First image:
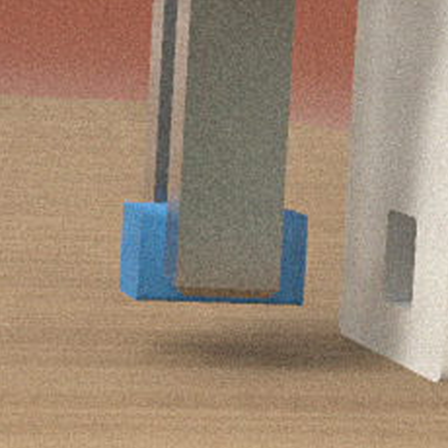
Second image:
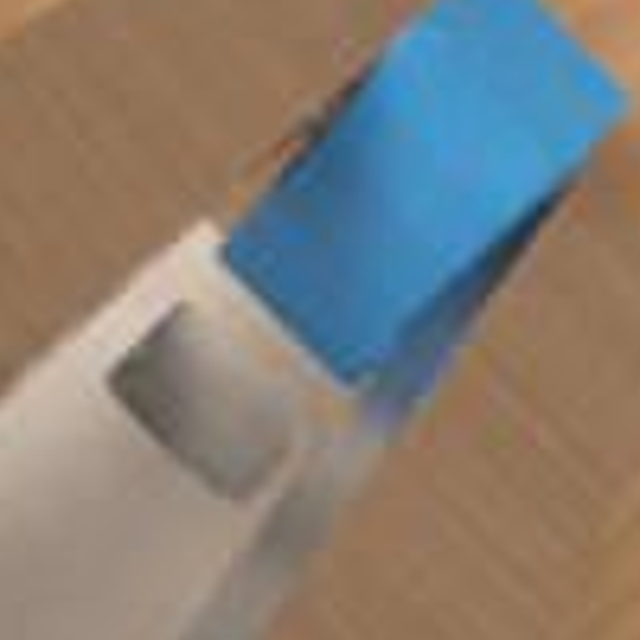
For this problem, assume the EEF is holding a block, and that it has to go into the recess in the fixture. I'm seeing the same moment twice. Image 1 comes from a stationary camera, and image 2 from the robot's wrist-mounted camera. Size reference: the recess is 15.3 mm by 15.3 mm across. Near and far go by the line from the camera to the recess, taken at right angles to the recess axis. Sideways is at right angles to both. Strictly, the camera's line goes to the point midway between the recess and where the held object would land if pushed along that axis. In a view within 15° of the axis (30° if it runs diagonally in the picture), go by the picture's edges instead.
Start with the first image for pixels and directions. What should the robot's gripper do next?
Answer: It's lined up and straight, so push it straight in.
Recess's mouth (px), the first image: [399, 259]
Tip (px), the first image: [293, 256]
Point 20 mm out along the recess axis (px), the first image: [281, 255]
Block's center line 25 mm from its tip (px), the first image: [142, 250]
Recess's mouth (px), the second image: [210, 401]
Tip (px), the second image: [320, 279]
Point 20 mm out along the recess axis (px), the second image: [333, 264]
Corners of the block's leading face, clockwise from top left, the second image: [209, 253], [293, 175], [422, 302], [351, 392]
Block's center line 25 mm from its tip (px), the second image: [510, 75]
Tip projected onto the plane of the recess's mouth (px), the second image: [210, 401]
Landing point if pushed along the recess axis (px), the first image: [399, 259]
